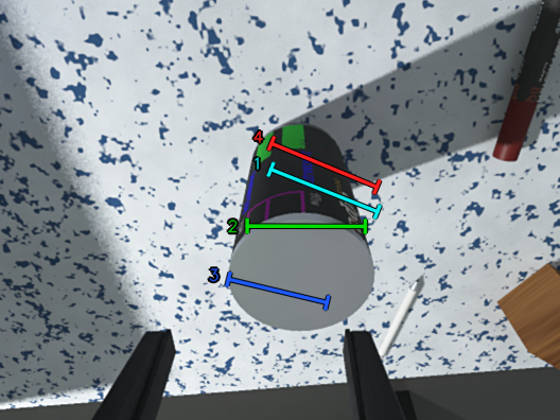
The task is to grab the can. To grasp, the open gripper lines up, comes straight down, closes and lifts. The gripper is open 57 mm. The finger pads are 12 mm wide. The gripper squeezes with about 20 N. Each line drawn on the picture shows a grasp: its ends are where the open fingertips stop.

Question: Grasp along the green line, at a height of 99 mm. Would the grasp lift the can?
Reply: No.
